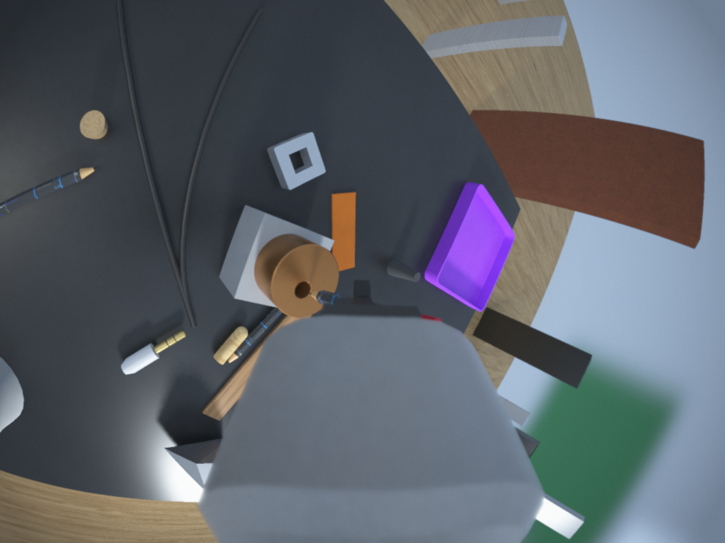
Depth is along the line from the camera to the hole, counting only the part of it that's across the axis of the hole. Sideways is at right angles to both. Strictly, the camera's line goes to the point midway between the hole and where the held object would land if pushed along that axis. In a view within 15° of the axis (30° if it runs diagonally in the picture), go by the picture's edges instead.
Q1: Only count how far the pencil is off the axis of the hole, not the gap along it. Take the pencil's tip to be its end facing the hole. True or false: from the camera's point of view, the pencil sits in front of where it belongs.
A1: False

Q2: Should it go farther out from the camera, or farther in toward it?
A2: Farther in toward the camera, 4 mm.

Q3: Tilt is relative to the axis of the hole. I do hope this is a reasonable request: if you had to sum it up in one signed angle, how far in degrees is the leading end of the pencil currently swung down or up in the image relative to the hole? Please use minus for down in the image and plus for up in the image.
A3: -11°

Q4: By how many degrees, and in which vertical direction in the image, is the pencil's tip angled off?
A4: 11° down

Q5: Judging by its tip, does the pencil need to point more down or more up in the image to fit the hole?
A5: up
